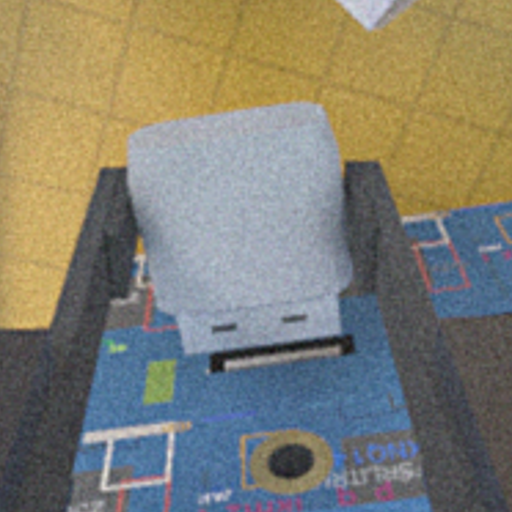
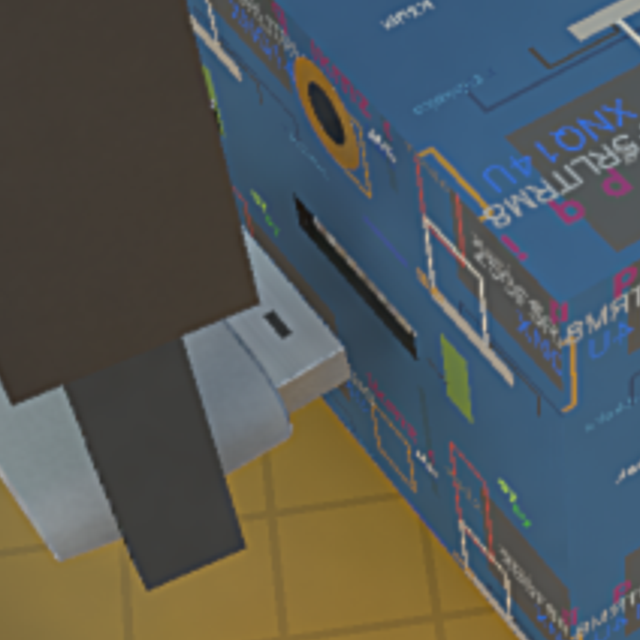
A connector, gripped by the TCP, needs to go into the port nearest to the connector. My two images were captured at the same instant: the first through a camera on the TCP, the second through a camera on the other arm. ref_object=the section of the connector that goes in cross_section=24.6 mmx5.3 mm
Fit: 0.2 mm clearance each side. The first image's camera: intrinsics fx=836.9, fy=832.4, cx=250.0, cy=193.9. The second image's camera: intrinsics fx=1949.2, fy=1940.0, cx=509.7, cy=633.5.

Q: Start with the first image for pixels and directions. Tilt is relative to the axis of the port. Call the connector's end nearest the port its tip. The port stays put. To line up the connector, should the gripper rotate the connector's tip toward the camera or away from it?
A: Rotate the tip 3° away from the camera.

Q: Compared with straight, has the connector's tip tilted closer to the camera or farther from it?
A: Closer to the camera.

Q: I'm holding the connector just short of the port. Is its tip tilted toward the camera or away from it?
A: Toward the camera.

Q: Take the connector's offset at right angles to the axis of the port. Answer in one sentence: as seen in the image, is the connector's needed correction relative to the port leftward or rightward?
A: Its needed correction is rightward.

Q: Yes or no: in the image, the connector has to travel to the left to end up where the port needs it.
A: No

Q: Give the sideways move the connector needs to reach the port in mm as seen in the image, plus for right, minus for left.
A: +2.5 mm

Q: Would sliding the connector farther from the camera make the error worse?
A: No
